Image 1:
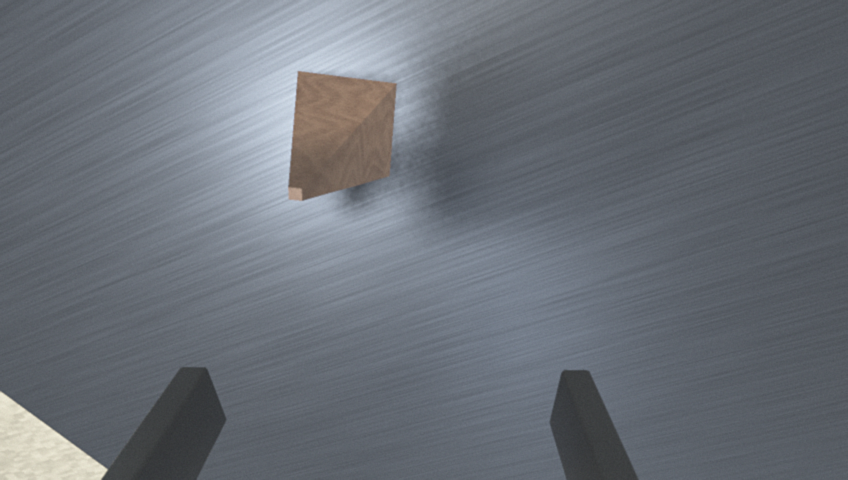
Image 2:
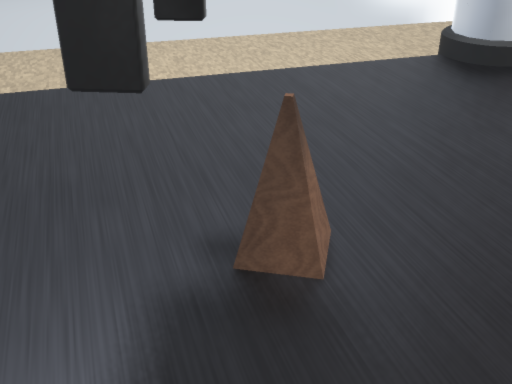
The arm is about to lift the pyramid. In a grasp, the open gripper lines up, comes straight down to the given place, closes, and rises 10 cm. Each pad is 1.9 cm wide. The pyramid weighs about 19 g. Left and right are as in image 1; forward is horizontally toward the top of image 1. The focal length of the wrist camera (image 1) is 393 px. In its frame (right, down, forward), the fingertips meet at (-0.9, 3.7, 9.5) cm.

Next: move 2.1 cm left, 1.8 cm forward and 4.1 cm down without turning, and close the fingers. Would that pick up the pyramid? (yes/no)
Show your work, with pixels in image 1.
Open fingertips: (198, 245) and (458, 246)
Their height above the table: 4.8 cm
Way in: clear.
Between the pads: nothing. They close 0.9 cm to the side of it.
Answer: no

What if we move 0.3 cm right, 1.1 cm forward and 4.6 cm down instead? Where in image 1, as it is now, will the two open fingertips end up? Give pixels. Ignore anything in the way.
(285, 252) and (530, 253)

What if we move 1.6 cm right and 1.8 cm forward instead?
(271, 336) and (640, 338)
